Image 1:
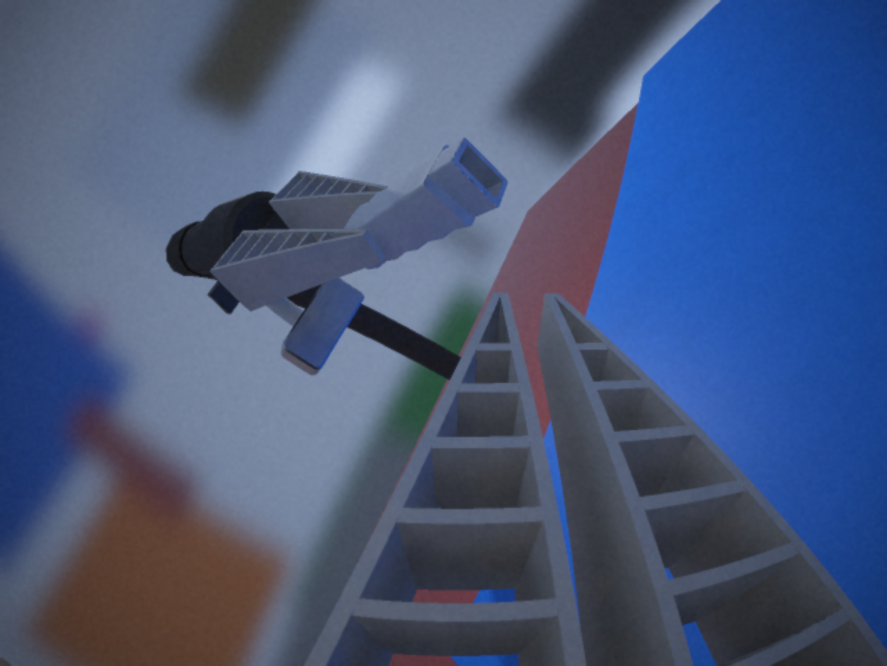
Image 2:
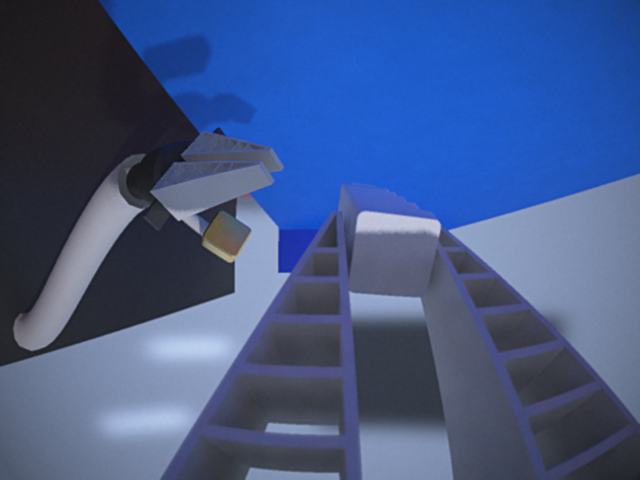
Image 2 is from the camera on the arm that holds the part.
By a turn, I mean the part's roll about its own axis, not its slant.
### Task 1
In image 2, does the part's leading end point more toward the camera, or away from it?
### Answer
Away

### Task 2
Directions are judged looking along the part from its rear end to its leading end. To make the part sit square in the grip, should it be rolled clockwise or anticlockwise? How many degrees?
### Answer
6° anticlockwise

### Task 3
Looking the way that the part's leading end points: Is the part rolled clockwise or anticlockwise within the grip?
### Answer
Clockwise

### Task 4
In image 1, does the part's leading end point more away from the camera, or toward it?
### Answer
Toward

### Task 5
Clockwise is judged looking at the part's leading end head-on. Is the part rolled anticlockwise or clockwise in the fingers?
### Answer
Anticlockwise
